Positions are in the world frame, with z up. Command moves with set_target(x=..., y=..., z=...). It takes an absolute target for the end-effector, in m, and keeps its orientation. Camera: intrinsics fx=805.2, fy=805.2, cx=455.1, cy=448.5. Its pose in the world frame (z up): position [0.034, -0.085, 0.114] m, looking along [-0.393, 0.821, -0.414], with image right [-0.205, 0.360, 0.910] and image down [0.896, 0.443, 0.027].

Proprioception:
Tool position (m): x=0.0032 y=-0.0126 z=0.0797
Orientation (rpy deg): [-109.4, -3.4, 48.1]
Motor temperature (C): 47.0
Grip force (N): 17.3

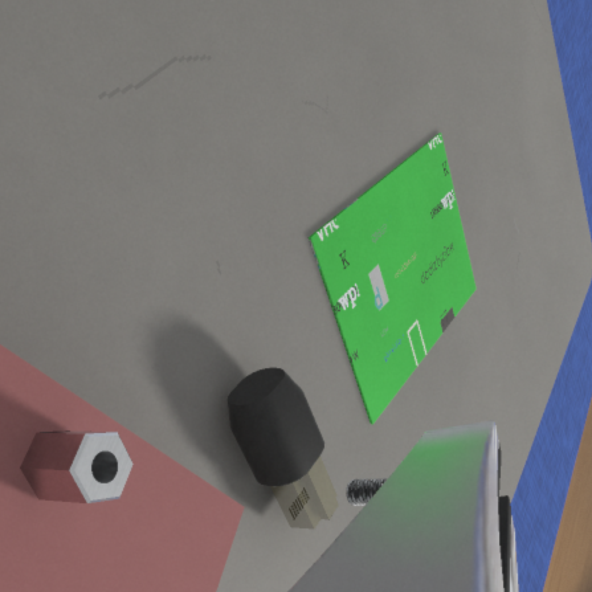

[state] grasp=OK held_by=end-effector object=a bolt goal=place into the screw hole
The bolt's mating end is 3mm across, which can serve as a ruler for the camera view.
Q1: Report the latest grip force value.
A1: 17.3 N
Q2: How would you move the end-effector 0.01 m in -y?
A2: set_target(x=0.0032, y=-0.0226, z=0.0797)
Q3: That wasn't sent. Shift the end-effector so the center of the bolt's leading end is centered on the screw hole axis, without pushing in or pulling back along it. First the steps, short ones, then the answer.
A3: Now at x=0.0032 y=-0.0126 z=0.0797
Move by x=-0.0025 y=0.0022 z=0.0000
x: 0.0032 - 0.0025 = 0.0007
y: -0.0126 + 0.0022 = -0.0104
z: 0.0797 + 0.0000 = 0.0797
Answer: set_target(x=0.0007, y=-0.0104, z=0.0797)
